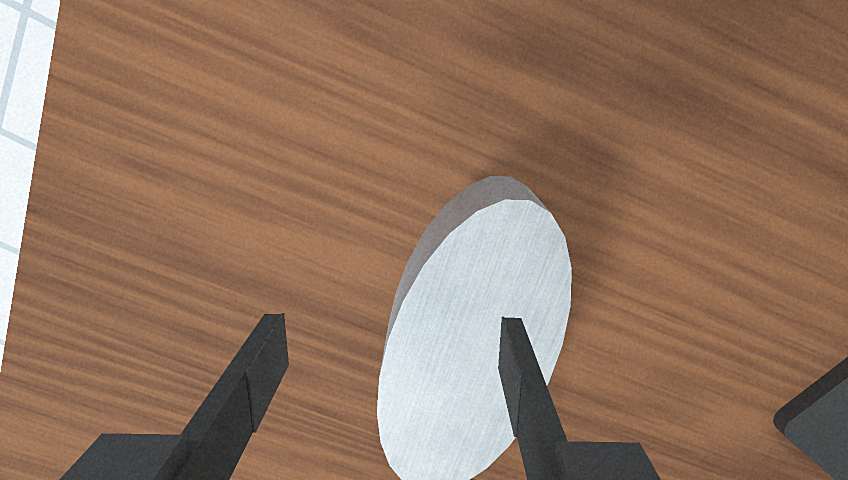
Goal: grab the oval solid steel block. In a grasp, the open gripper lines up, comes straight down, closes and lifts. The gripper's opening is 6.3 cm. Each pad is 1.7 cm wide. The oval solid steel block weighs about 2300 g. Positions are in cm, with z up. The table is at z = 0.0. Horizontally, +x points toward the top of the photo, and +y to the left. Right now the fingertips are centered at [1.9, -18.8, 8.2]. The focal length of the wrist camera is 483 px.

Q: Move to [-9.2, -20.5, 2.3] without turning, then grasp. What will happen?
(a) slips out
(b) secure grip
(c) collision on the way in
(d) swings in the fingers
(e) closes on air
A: e
